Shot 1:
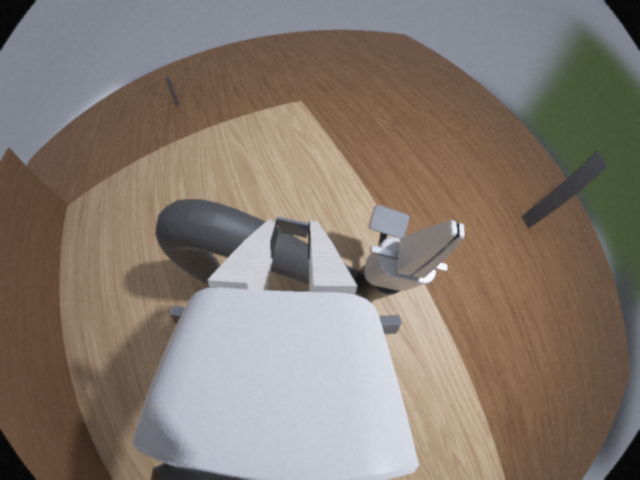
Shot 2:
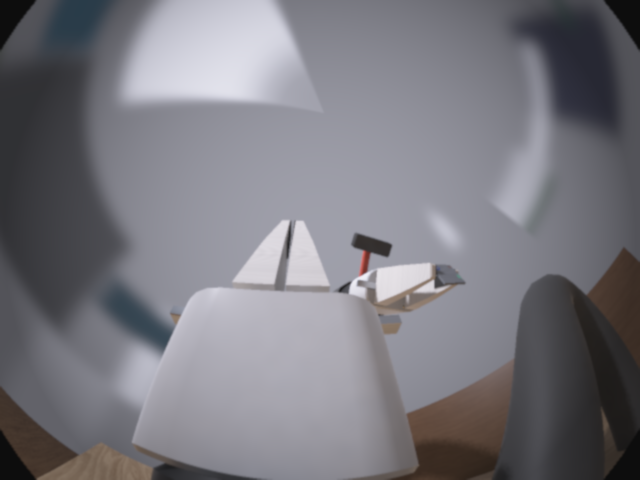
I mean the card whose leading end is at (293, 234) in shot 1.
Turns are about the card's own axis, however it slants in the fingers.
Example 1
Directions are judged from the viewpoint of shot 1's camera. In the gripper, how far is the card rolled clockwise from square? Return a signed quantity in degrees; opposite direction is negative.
11
